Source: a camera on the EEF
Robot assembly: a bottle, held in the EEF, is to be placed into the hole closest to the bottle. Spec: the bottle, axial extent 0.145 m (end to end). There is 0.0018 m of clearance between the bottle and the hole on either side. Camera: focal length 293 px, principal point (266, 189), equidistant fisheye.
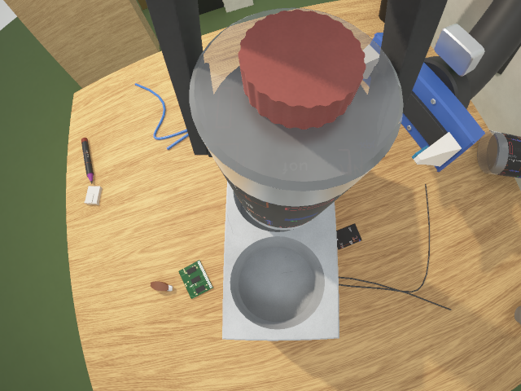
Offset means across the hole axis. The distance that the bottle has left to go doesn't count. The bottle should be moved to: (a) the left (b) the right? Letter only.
a

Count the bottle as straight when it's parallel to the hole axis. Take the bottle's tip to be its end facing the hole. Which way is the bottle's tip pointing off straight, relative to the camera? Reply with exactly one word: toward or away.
away

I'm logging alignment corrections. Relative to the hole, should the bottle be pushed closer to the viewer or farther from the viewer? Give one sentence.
It should be pushed farther from the viewer.

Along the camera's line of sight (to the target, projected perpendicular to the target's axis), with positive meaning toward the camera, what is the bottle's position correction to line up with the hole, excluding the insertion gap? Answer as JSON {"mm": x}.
{"mm": -3}
